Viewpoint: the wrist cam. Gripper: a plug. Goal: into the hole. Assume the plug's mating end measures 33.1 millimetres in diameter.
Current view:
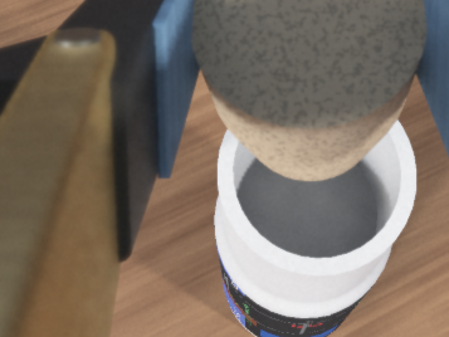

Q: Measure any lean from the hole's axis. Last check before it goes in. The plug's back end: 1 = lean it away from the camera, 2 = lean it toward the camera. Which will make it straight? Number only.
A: 2
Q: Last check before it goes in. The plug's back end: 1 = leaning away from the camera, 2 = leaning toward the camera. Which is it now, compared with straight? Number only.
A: 1
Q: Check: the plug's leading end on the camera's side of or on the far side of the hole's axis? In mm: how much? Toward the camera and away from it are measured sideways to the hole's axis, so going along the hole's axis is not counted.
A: 4.1 mm to the far side
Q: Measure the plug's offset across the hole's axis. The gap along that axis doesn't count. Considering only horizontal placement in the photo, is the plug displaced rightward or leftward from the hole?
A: It's displaced leftward.
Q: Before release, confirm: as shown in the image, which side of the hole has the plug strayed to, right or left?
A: Left
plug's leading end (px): [309, 113]
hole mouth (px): [317, 170]
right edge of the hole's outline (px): [399, 190]
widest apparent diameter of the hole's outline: 170 px
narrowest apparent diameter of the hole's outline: 165 px
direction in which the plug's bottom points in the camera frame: [0.04, 0.55, 0.83]
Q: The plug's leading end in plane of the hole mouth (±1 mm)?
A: no
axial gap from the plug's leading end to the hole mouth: 20.2 mm
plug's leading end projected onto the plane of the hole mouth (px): [303, 146]
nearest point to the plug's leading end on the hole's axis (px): [324, 140]
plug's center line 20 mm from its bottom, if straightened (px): [317, 74]
